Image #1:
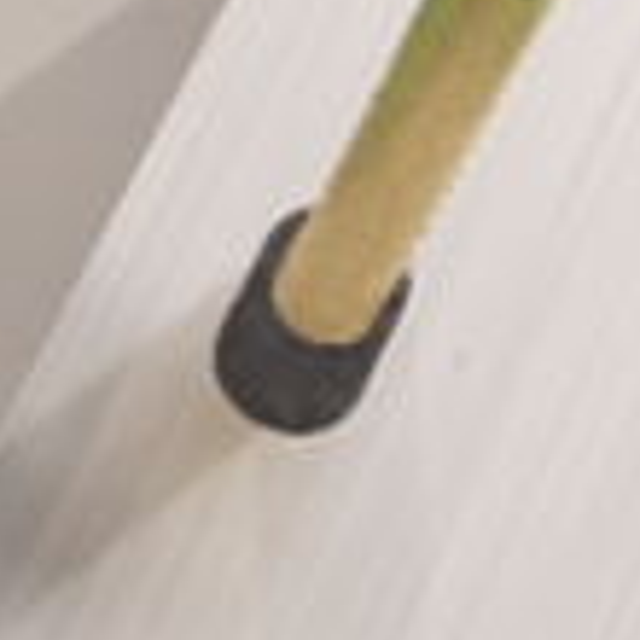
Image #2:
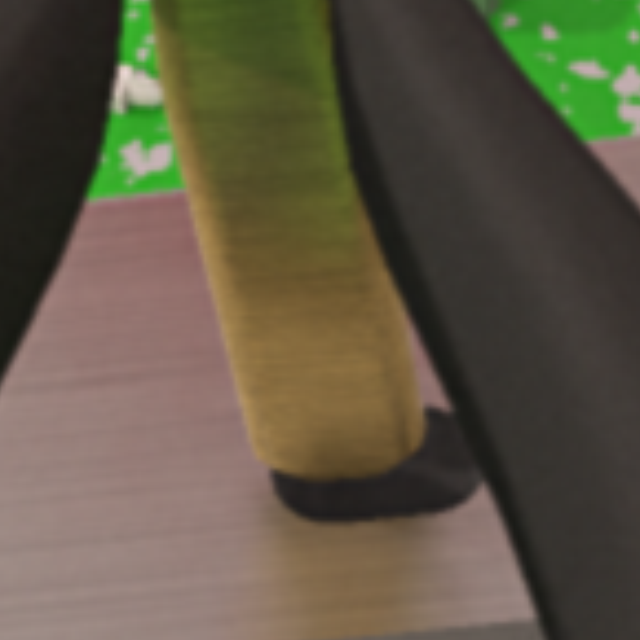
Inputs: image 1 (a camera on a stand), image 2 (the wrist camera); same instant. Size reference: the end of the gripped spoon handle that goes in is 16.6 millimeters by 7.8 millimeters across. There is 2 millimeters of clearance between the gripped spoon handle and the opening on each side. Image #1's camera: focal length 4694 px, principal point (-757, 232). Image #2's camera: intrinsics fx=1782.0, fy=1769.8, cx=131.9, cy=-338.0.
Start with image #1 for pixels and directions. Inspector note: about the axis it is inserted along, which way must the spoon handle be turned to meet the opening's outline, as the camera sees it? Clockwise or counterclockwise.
counterclockwise
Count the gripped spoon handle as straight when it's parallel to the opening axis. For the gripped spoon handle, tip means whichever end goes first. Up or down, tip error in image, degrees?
Down 3°
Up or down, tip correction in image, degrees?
Up 3°
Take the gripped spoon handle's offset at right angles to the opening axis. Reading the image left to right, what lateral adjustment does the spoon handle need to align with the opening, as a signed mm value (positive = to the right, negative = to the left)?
-1.9 mm
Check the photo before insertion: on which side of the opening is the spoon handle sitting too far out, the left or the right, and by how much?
The right, 1.9 mm
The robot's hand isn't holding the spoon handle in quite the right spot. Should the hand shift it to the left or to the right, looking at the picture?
It should shift it to the left.
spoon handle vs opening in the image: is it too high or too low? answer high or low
high
